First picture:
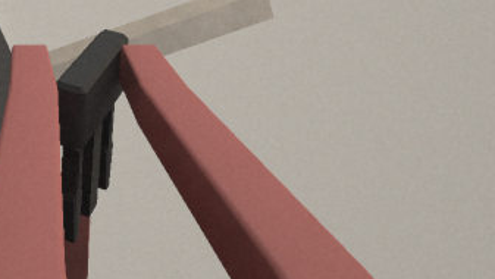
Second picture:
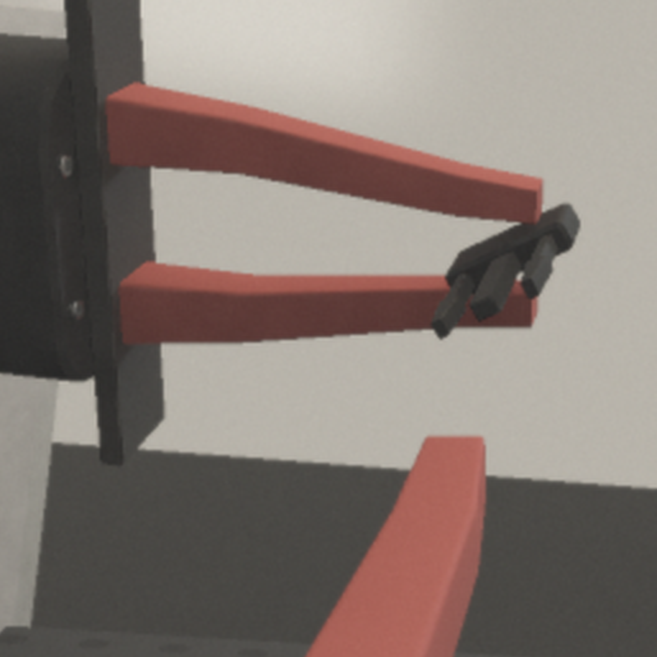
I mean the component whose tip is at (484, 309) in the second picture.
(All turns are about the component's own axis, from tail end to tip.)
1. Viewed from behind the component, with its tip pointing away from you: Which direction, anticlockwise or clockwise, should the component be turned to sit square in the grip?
anticlockwise
